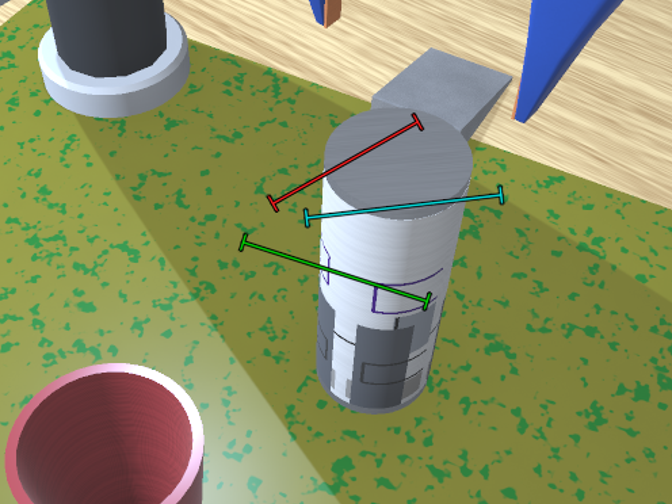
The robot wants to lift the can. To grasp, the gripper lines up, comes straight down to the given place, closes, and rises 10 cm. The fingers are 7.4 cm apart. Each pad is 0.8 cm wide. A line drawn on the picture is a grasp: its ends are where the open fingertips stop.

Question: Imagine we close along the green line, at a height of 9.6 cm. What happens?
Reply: A finger catches its edge, and pushes it aside.
